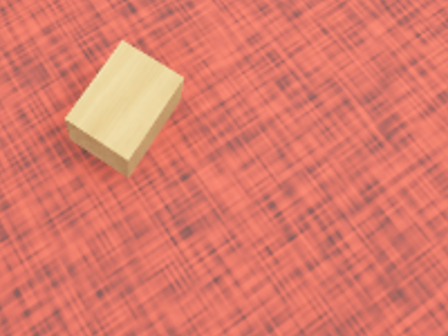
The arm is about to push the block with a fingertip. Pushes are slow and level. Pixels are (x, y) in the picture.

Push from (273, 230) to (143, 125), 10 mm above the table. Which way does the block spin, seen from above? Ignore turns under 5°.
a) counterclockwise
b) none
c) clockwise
b
